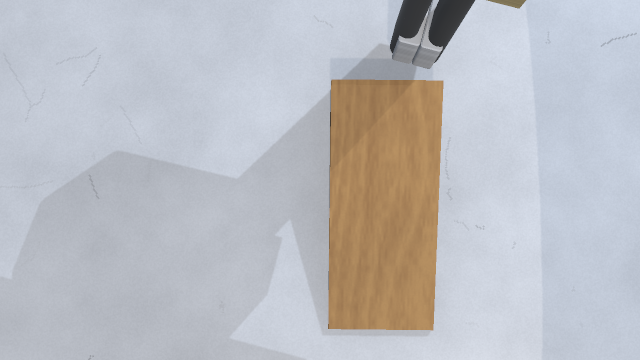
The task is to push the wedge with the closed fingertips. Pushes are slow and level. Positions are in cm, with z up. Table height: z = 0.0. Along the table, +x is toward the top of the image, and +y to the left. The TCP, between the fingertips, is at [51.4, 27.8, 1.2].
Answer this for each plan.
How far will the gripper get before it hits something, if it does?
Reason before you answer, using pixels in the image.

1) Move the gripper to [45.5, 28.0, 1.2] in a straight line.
Path of the gripper's tip: [416, 41] to [413, 185]
Height above the table: 1.2 cm to 1.2 cm
After 0.9 cm, a finger hits the wedge at [428, 90].
Answer: About 0.9 cm
